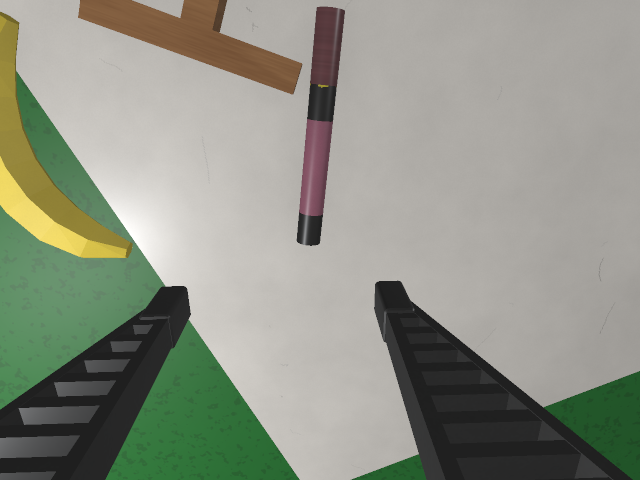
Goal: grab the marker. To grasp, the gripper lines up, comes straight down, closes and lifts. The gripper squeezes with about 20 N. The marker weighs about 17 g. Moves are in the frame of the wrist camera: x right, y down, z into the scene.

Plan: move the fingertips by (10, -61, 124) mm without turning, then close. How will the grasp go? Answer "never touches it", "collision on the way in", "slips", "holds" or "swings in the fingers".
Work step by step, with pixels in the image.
Open fingertips: (266, 174) and (363, 172)
Their height above the table: 14 mm
Way in: clear.
The fingers overlap it by 2 mm from their tips.
They meet a corner or a slope.
That's too steep for friction to hold.
Answer: slips

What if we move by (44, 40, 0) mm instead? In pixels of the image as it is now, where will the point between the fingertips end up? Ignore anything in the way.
(415, 419)

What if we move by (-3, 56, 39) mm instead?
(283, 417)

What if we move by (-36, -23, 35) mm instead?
(203, 231)
